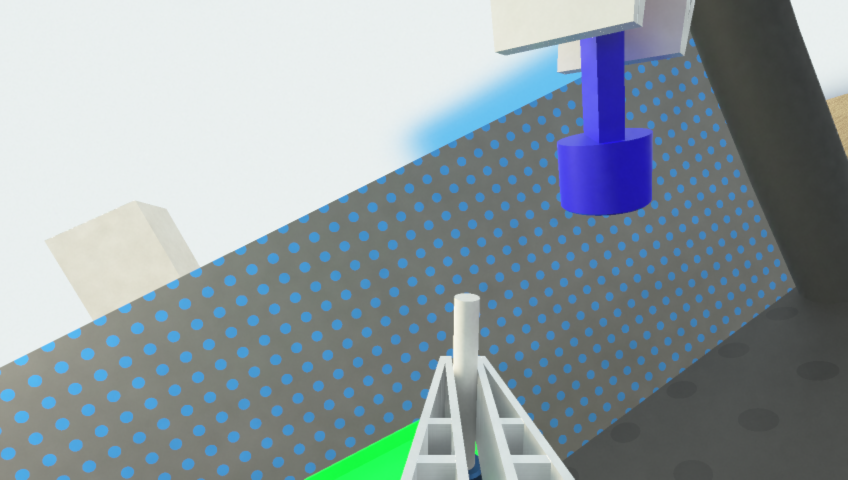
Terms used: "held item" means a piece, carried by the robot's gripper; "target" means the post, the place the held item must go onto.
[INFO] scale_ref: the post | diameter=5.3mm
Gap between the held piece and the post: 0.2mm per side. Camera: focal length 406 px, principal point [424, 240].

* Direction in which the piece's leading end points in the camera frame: [0.17, 0.93, 0.34]
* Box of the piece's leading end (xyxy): [561, 191, 651, 216]

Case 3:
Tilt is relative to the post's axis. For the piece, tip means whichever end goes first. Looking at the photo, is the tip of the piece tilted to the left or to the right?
To the right.
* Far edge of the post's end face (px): [468, 293]

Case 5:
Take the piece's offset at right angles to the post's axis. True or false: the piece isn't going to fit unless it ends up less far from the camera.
False

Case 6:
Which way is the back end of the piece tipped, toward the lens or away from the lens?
Toward the lens

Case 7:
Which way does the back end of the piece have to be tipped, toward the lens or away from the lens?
Away from the lens
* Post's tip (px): [467, 297]
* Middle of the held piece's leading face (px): [604, 202]
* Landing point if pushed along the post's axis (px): [593, 334]
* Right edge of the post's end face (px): [479, 298]
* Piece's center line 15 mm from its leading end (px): [601, 102]
